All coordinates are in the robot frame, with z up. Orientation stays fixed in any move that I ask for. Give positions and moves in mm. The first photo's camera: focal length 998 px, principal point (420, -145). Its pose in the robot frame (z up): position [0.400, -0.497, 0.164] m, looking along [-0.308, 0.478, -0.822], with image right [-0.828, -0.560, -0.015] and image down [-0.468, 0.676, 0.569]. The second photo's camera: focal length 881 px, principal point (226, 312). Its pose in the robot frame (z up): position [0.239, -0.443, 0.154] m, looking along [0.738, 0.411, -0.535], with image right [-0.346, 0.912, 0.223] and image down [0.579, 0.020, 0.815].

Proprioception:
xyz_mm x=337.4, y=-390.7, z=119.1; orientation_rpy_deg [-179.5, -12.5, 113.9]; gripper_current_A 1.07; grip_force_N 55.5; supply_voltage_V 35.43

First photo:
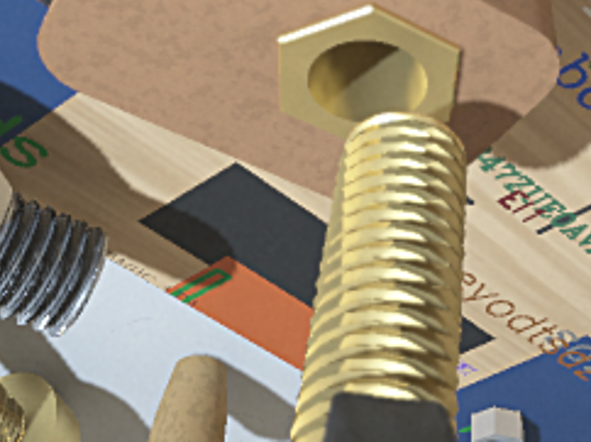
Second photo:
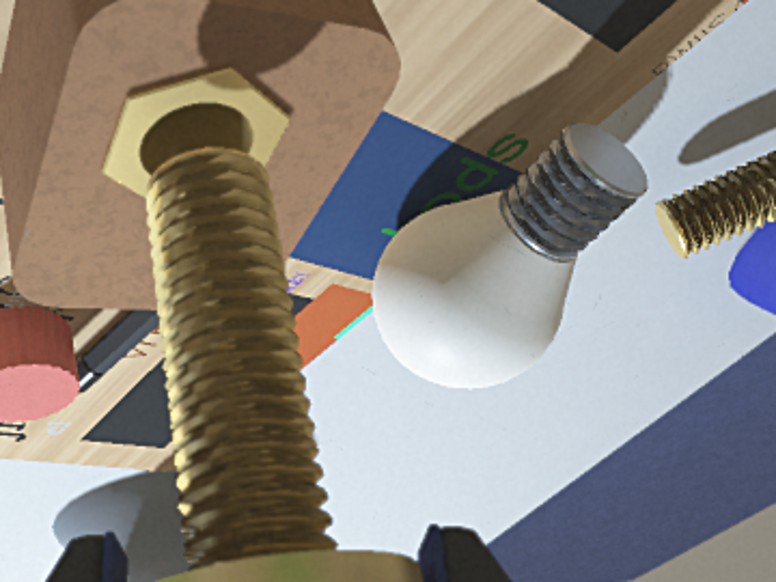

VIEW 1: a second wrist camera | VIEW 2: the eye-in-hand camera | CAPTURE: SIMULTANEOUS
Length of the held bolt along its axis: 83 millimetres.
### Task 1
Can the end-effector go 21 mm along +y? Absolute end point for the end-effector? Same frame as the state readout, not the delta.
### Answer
x=337.4, y=-369.7, z=119.1

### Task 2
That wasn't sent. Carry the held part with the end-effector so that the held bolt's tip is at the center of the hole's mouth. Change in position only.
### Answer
x=5.7, y=3.5, z=-14.7
